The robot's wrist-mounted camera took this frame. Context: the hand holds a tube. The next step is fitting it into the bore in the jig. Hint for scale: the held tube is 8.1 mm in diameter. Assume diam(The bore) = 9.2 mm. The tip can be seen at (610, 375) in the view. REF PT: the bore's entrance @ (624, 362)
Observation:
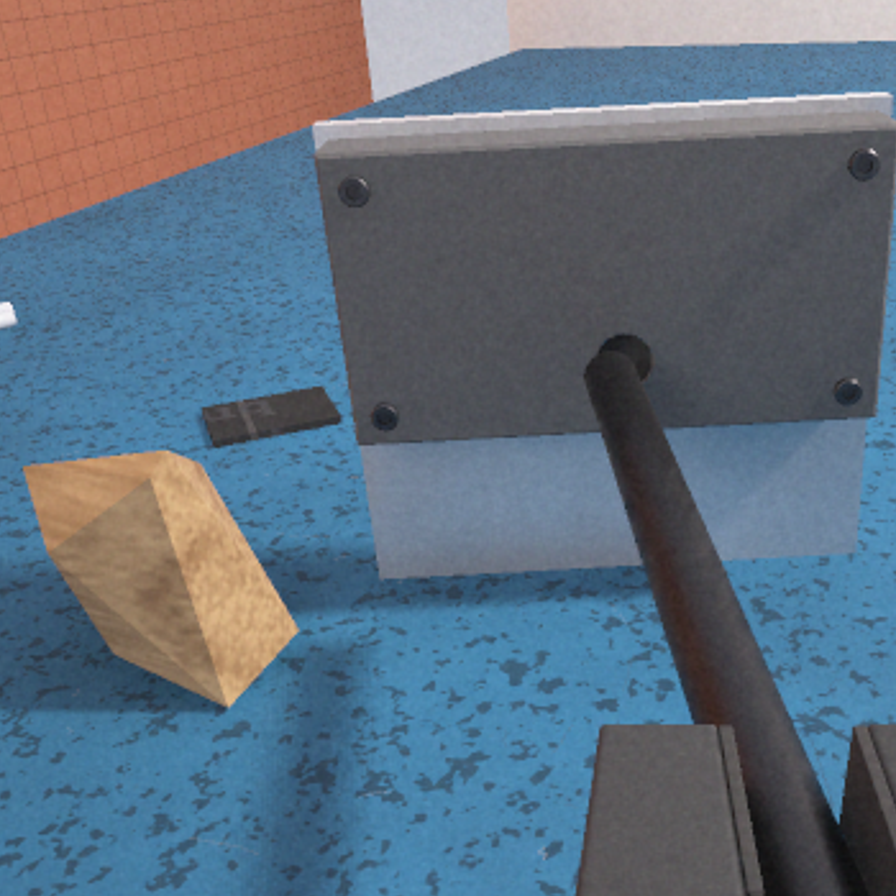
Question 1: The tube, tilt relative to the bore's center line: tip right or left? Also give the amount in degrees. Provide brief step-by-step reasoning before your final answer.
Tip at (610, 375)
50 mm back along its center line: (668, 528)
If it were straight, that would be at (634, 531)
The difference has a component of 33.4 px right
At about 8.72 px/mm, that's 33.4 / 8.72 = 3.8 mm
Its rear end leans asin(3.8 / 50) = 4° that way, so its tip points left
Answer: 4 degrees left

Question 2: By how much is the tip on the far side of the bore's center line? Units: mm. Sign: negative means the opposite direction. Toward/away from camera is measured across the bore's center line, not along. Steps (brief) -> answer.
Tip at (610, 375), bore at (624, 362)
Gap along the axis ≈ 10.6 mm
Pushed straight in, it lands at (606, 352)
Its miss has a component of 12.5 px closer to the camera
Scale that way ≈ 5.81 px/mm
Offset = 12.5 / 5.81 = 2.2 mm
Answer: -2.2

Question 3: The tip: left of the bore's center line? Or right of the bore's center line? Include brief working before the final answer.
Tip at (610, 375), bore at (624, 362)
Gap along the axis ≈ 10.6 mm
Pushed straight in, it lands at (606, 352)
Its miss has a component of 15.8 px left
Scale that way ≈ 6.15 px/mm
Offset = 15.8 / 6.15 = 2.6 mm
Answer: left

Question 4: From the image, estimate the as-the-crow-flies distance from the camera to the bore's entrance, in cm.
18.5 cm
